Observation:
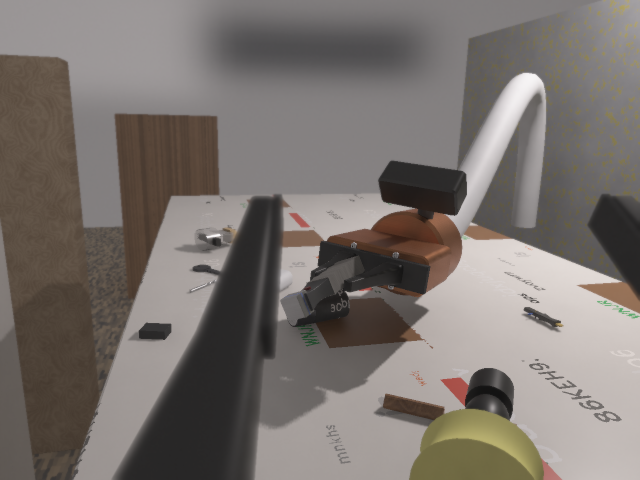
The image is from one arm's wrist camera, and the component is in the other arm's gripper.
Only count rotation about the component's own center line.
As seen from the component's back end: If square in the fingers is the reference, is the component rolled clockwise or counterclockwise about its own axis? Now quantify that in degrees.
Clockwise, 28 degrees

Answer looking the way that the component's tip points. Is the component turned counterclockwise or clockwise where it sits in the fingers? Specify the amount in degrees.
Clockwise, 28 degrees

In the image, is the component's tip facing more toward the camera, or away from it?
Toward
